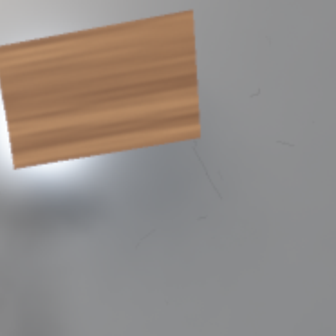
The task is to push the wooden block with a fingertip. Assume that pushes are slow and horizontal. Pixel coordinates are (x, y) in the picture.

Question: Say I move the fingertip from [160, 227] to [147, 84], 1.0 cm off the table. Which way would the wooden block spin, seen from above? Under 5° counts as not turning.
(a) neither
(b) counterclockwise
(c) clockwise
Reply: b

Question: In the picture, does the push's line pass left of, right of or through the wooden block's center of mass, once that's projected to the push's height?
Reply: Right of it

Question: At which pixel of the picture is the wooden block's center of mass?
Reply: [90, 97]

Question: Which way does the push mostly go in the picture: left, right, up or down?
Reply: up
